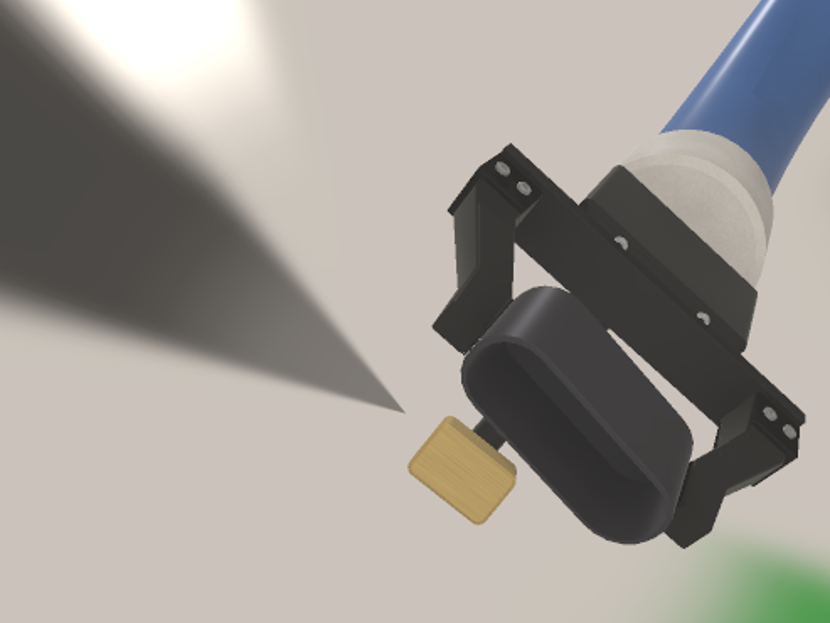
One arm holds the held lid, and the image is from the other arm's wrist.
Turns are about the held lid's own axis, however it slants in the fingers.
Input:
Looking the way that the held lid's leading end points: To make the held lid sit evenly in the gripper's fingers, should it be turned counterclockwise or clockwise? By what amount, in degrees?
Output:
clockwise, 8°
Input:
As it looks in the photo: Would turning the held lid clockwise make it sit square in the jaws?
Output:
no
